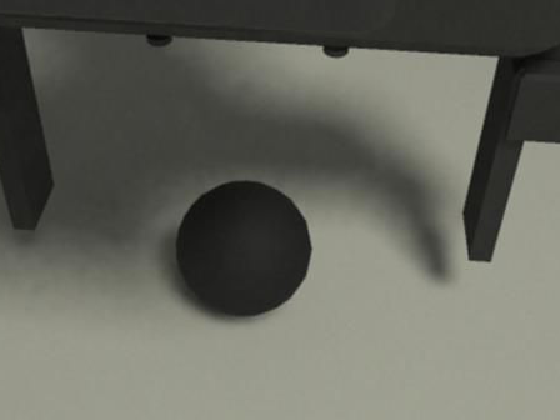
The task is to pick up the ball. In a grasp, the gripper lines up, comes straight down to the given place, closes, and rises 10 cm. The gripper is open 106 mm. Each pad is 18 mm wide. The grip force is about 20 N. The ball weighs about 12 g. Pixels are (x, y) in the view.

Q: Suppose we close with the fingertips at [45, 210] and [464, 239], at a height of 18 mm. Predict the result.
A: It's held firmly, and lifts cleanly.
